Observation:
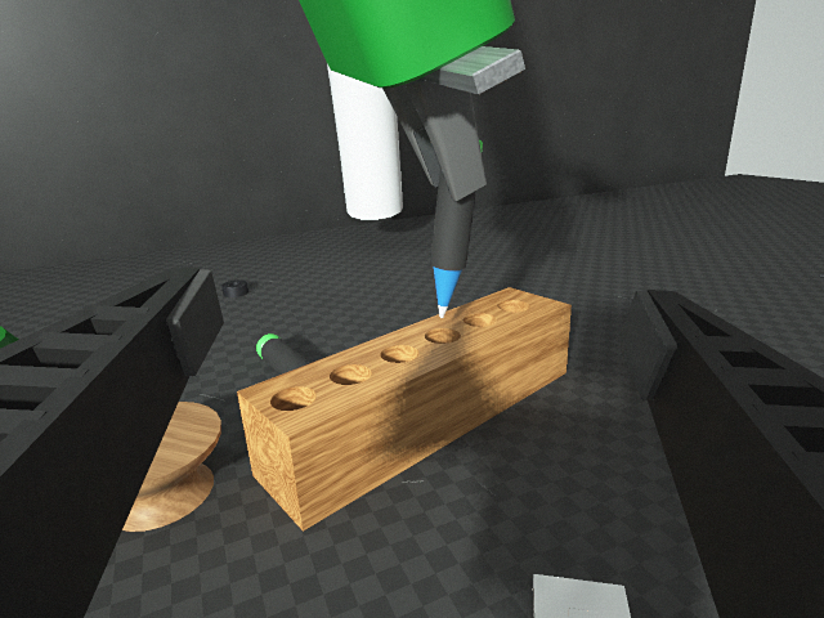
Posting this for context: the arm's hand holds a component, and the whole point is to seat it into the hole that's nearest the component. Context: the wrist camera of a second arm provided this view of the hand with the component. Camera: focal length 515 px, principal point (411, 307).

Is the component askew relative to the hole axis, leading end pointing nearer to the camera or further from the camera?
further
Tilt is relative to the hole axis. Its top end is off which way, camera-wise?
Toward the camera.
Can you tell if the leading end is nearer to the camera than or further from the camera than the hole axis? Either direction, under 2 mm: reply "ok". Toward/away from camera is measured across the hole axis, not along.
ok
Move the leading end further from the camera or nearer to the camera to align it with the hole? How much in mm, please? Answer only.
nearer, 0.2 mm
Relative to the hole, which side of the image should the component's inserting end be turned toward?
Right
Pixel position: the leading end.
(441, 317)
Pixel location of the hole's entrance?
(442, 335)
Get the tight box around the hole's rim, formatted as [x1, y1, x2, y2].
[424, 328, 460, 343]
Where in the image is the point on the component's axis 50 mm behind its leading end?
(453, 219)
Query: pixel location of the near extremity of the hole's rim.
(442, 343)
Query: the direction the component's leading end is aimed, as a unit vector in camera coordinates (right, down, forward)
[-0.08, 0.90, 0.43]
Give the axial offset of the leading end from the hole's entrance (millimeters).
9.9 mm
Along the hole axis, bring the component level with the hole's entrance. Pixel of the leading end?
(442, 335)
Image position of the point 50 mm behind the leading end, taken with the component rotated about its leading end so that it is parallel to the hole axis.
(439, 217)
